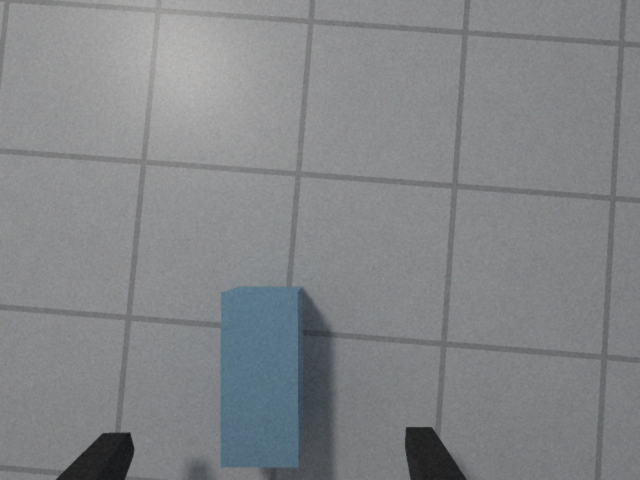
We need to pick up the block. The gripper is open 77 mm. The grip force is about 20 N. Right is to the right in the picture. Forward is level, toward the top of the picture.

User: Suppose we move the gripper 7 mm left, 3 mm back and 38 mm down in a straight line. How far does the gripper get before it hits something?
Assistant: About 33 mm
